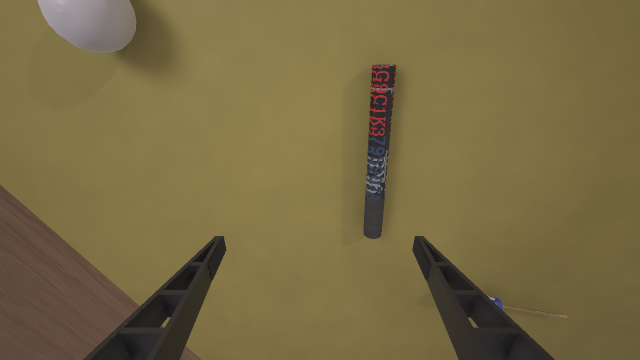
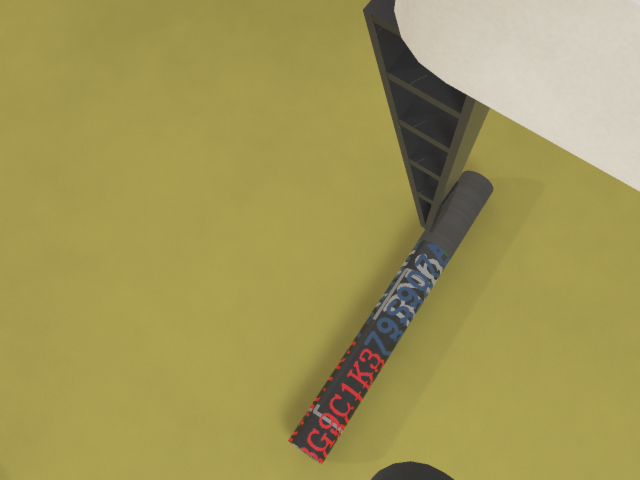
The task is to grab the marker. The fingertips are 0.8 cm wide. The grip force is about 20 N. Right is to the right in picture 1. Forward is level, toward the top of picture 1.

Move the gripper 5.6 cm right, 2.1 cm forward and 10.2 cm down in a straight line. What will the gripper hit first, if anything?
Nothing
